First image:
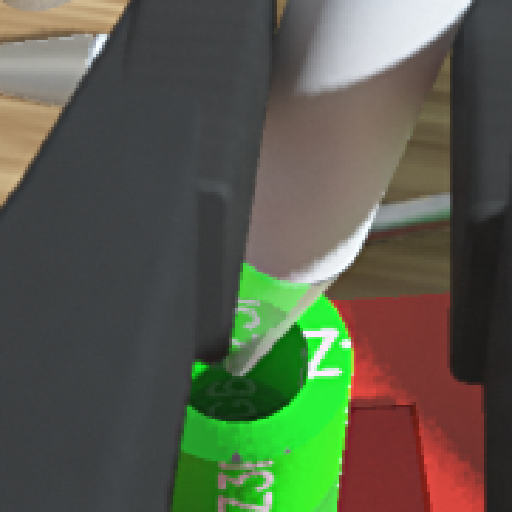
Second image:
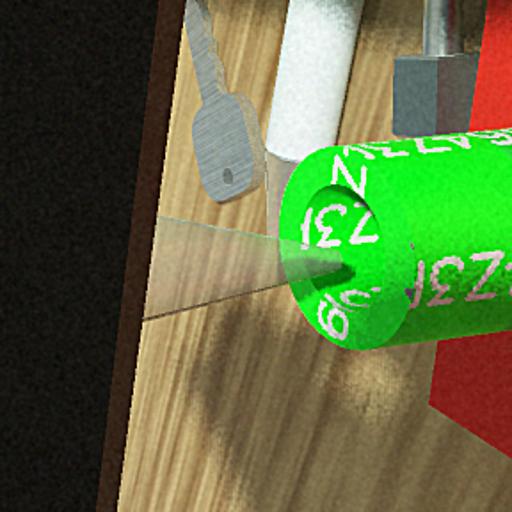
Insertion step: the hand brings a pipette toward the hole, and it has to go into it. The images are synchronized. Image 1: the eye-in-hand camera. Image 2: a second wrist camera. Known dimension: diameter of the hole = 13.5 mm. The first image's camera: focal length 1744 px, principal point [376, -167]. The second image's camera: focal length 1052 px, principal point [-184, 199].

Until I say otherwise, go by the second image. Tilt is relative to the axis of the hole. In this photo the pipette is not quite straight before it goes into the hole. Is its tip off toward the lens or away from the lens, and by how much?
Away from the lens, 10°
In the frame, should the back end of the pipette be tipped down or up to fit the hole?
down
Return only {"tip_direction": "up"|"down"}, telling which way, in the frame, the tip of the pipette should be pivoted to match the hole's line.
{"tip_direction": "up"}
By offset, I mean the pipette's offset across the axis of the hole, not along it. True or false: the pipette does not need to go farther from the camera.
False
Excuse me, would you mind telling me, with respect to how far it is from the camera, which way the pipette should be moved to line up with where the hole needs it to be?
Farther from the camera
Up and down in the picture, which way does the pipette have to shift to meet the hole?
Up
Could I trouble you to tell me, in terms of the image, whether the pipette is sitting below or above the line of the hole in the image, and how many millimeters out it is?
Below, 1.2 mm
